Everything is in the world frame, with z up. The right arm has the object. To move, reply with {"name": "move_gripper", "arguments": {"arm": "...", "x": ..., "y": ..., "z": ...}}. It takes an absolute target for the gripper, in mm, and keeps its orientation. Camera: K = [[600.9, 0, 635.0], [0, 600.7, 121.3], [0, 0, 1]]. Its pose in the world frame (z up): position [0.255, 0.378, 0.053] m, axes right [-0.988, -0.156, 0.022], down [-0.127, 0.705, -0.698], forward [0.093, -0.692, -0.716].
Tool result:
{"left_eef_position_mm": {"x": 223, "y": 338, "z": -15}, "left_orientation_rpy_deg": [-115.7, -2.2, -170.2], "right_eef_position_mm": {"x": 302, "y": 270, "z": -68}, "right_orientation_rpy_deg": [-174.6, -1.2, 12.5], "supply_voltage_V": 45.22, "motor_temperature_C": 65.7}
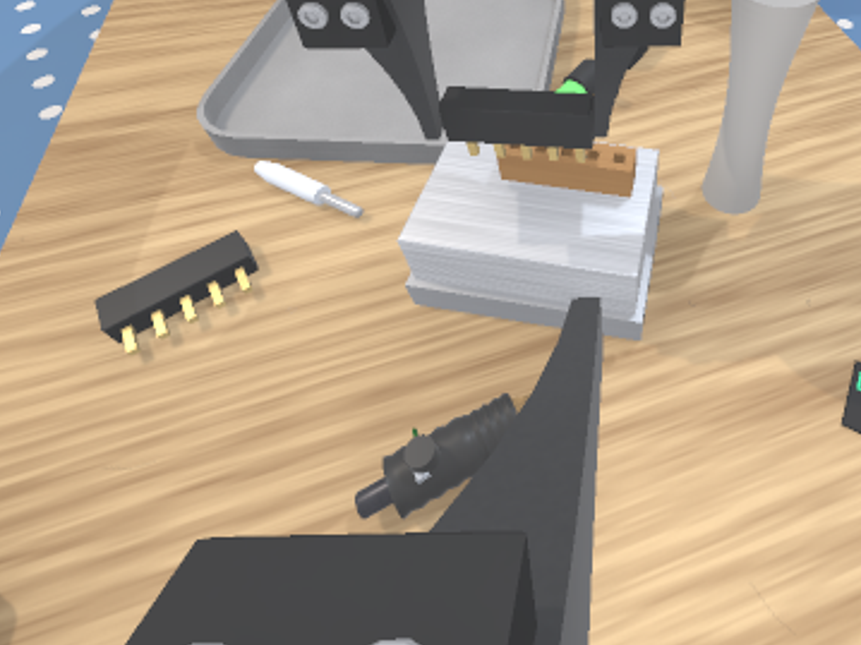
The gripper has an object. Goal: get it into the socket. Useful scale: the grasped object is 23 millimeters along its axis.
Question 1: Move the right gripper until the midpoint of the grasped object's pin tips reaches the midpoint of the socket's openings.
{"name": "move_gripper", "arguments": {"arm": "right", "x": 292, "y": 264, "z": -70}}
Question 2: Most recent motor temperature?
65.7 C
